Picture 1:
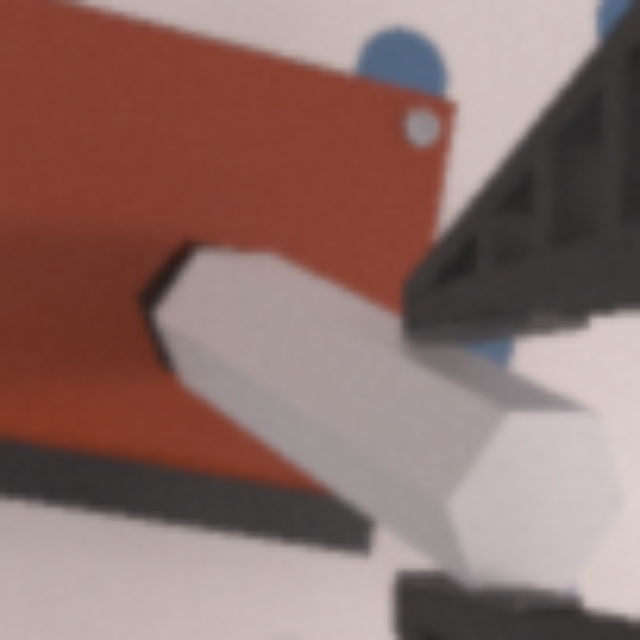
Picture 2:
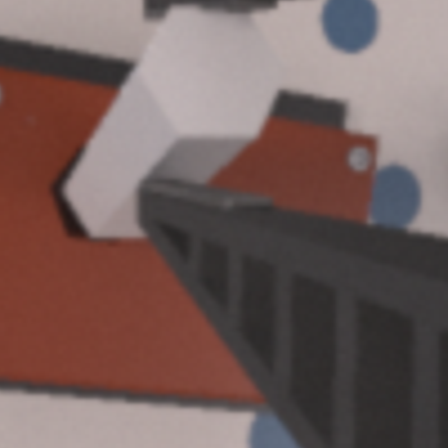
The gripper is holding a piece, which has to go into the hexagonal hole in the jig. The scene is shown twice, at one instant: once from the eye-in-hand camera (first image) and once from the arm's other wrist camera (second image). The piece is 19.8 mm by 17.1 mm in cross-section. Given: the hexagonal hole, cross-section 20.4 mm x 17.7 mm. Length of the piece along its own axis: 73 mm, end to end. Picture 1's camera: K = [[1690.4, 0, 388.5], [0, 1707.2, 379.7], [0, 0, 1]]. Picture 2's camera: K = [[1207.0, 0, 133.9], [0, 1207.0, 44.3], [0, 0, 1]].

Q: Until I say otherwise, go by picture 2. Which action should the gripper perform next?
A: Tilt the piece's rear end 14° toward the bottom of the picture and 13° to the far side, pivoting on its leading end. Turn it 8° clockwise, as seen from its rear end. Shift the piece 1.5 mm toward the bottom of the picture. Then push it straight in.
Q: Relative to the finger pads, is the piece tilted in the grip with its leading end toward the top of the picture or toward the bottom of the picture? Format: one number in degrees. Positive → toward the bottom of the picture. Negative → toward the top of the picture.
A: +16
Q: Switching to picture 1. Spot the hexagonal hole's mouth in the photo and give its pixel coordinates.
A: (210, 311)
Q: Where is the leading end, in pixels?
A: (226, 318)
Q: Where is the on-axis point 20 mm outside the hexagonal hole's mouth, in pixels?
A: (251, 300)
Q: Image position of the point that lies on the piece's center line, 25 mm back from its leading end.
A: (311, 368)
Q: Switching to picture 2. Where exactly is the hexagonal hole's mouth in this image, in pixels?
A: (99, 194)
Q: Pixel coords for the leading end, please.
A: (117, 190)
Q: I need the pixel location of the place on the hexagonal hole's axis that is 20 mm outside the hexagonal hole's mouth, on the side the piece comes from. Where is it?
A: (136, 204)
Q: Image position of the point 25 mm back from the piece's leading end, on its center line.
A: (142, 158)
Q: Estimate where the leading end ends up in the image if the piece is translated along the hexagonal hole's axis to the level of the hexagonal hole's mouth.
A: (101, 186)
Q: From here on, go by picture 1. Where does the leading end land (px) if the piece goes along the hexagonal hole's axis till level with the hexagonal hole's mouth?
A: (208, 323)
